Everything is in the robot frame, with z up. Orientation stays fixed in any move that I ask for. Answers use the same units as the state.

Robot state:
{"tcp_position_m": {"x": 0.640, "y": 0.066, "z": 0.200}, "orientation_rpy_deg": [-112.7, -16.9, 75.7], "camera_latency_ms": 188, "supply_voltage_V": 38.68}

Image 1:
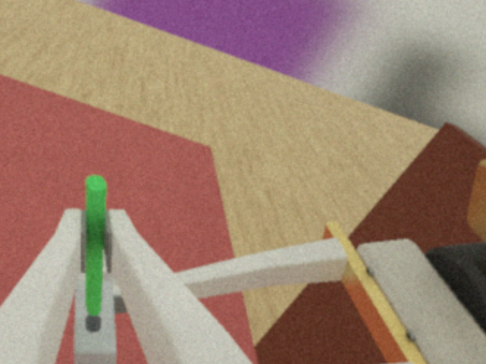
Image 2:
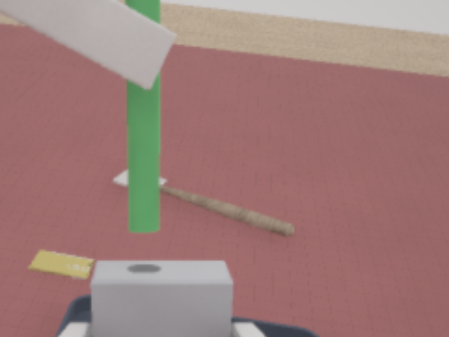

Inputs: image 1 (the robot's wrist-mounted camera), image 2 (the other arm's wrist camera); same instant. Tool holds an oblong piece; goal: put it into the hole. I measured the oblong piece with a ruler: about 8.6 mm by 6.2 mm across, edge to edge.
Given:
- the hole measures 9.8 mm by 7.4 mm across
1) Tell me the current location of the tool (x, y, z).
{"x": 0.640, "y": 0.066, "z": 0.200}
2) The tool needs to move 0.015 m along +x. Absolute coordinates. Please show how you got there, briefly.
Now at {"x": 0.640, "y": 0.066, "z": 0.200}
Move by {"x": 0.015, "y": 0.000, "z": 0.000}
x: 0.640 + 0.015 = 0.655
y: 0.066 + 0.000 = 0.066
z: 0.200 + 0.000 = 0.200
Answer: {"x": 0.655, "y": 0.066, "z": 0.200}
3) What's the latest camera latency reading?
188 ms
